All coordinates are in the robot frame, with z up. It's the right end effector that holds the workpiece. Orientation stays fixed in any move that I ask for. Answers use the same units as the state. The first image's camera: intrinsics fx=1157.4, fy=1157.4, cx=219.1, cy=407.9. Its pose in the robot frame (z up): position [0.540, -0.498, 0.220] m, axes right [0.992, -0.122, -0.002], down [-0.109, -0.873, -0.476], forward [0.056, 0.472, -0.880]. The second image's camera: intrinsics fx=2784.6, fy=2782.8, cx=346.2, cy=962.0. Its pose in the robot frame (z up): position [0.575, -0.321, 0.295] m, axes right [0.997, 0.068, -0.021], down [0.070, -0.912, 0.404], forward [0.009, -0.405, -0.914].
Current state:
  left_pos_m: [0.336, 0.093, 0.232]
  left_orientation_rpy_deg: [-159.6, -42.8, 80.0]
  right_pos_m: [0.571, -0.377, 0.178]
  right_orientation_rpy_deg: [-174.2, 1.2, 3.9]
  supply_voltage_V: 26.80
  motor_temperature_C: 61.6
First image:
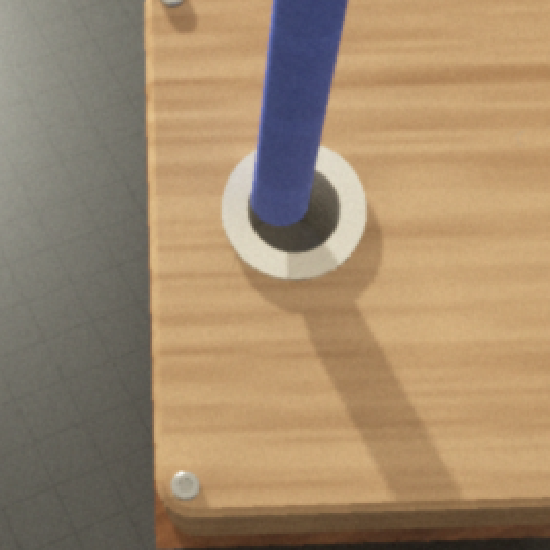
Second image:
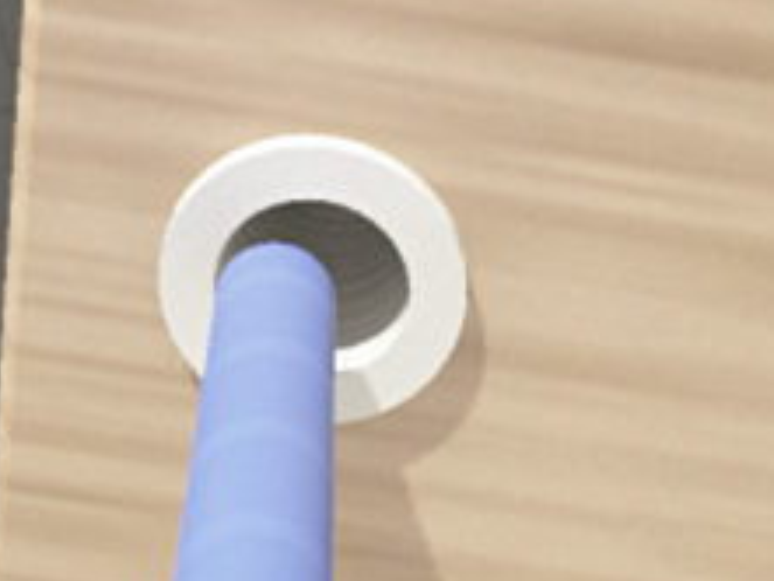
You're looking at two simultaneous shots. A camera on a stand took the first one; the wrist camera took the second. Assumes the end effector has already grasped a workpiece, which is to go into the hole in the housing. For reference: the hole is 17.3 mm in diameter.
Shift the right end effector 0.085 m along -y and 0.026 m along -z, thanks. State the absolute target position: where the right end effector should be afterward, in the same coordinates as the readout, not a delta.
[0.571, -0.462, 0.152]

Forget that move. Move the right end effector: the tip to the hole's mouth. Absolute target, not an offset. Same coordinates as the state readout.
[0.574, -0.376, 0.174]
